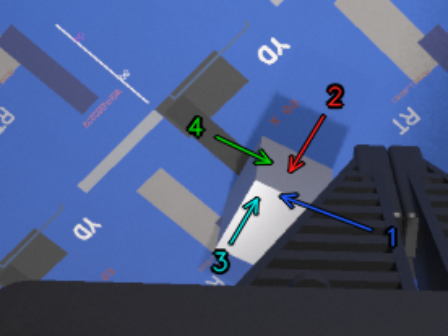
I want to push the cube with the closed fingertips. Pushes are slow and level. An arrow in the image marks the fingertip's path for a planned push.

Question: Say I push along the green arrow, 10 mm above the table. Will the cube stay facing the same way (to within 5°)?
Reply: No
